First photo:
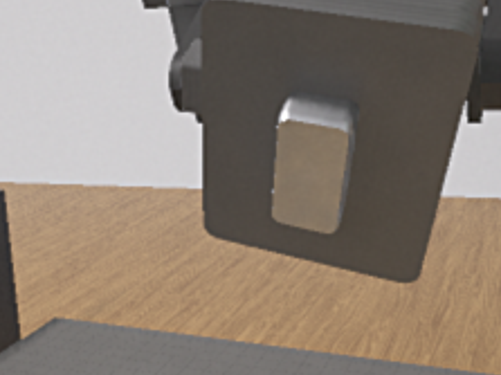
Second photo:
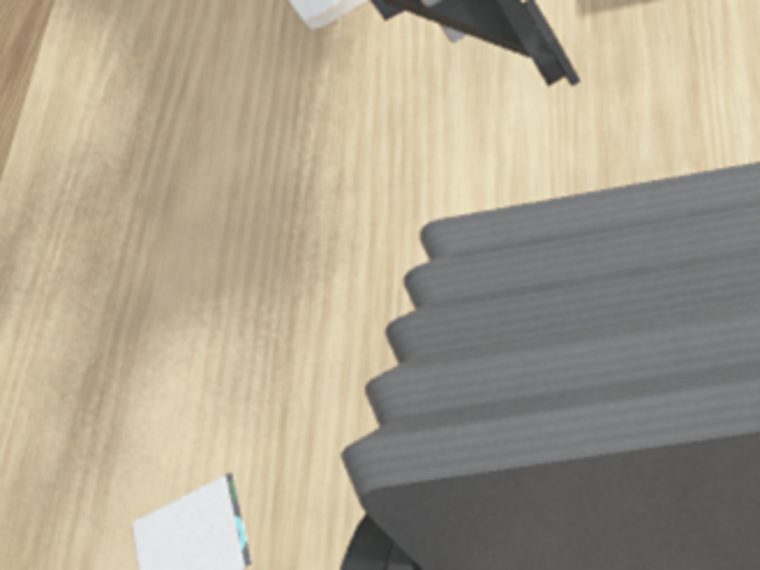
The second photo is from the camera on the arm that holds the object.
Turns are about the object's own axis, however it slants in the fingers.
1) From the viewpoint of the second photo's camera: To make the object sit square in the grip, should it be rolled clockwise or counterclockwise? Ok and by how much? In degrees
Clockwise, 13°
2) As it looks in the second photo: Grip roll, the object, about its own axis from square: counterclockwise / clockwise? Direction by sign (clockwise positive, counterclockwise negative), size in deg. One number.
-13
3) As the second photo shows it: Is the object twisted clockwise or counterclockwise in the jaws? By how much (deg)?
Counterclockwise, 13°
